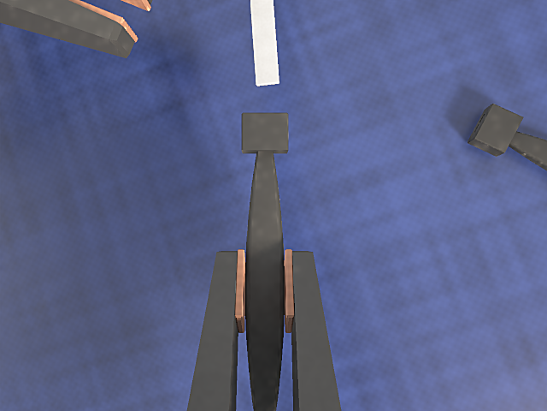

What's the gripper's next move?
Tilt the gripped attachment's rear end 4.0 deg right and 2.5 deg to the near side, pivoting on its leading end. Turn it 8.6 deg counterclockwise, as seen from its rear end. Move the gripped attachment 1 mm right and 1 mm to the near side. Then slide it straight on.
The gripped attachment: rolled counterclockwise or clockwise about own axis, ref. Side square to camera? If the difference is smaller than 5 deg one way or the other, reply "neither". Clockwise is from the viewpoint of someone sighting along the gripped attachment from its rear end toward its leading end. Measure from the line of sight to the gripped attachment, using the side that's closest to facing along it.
neither
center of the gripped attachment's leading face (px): (264, 115)
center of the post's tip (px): (267, 84)
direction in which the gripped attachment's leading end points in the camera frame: [0.00, -1.00, 0.04]
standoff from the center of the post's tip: 8 mm
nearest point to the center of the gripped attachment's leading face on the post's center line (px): (269, 114)
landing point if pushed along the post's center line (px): (262, 85)
